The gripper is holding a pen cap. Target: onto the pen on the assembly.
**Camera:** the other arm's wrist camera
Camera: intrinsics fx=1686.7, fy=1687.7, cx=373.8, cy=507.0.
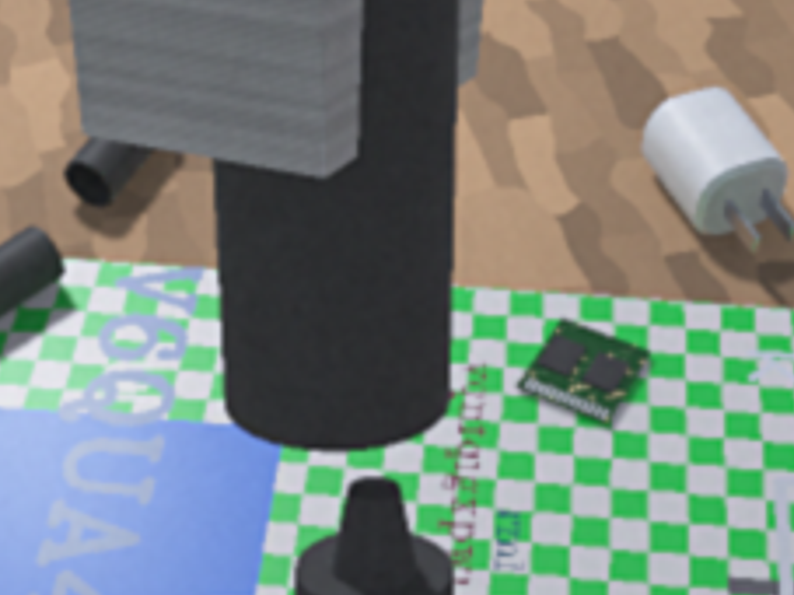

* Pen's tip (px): (374, 487)
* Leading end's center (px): (337, 403)
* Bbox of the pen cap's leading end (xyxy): [223, 358, 449, 454]
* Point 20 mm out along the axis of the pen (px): (374, 260)
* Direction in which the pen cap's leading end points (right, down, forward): [0.00, 0.88, 0.48]
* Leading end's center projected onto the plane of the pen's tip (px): (338, 493)
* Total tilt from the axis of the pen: 0°
